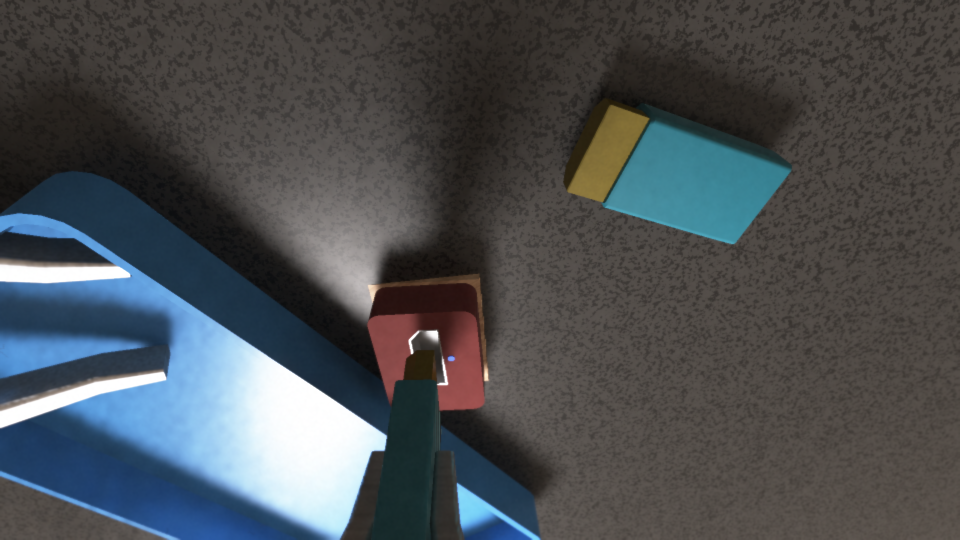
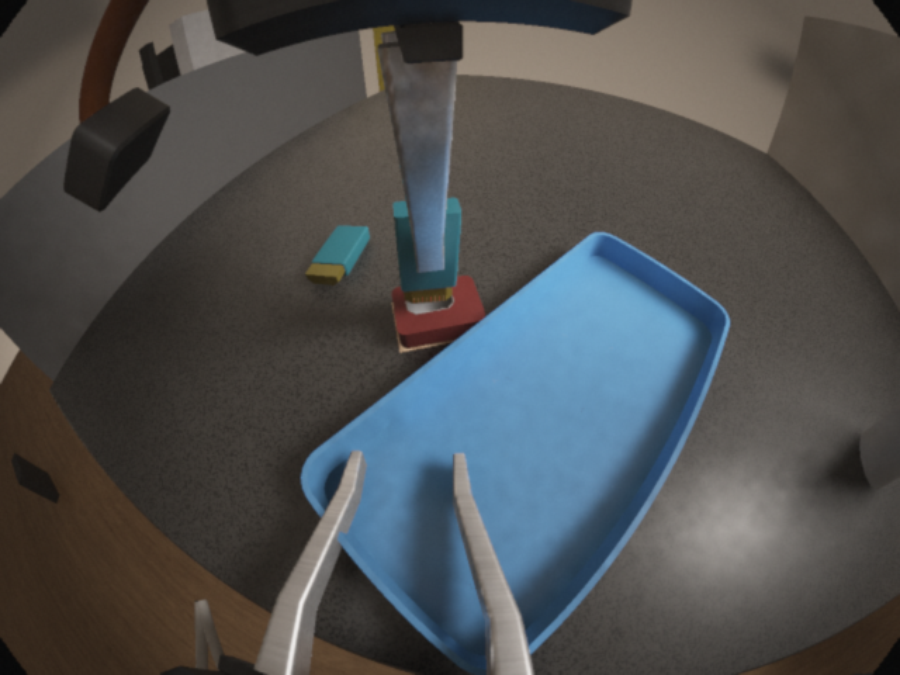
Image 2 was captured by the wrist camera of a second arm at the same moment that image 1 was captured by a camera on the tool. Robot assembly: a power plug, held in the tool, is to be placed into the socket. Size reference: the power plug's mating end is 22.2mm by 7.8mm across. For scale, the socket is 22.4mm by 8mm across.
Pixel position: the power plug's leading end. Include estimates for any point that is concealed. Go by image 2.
(428, 296)
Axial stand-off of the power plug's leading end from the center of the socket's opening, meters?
0.0071 m
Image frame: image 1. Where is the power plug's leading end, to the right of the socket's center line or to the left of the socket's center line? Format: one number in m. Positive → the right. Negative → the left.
-0.0010
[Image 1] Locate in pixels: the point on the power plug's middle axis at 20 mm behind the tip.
(416, 440)
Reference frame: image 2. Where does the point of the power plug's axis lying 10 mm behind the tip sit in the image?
(427, 281)
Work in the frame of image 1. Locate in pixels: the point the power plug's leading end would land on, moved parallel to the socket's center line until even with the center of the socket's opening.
(424, 356)
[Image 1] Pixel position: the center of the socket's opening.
(428, 358)
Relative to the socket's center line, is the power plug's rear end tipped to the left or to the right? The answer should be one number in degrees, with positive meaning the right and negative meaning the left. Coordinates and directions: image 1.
1
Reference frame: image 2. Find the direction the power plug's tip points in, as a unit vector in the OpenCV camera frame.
[-0.04, 0.56, 0.83]
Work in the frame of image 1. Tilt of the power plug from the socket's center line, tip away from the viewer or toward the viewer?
Toward
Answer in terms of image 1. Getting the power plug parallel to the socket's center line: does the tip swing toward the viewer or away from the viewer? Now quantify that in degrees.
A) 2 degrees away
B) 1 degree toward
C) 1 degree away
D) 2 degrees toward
A
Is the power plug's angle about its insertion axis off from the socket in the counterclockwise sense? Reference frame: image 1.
No.
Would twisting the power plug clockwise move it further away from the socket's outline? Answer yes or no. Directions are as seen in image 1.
Yes
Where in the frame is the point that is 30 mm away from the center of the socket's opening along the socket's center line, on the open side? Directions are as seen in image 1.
(418, 451)
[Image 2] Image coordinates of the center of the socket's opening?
(430, 304)
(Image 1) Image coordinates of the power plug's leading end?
(422, 375)
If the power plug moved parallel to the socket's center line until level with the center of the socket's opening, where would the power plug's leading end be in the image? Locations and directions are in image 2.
(428, 305)
